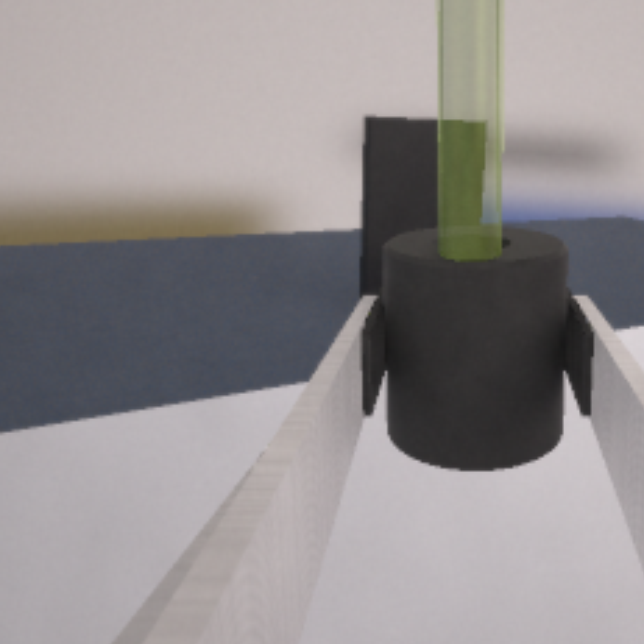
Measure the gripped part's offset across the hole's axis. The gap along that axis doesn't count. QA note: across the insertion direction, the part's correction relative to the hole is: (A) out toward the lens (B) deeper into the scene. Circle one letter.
B
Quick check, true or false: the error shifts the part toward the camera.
True
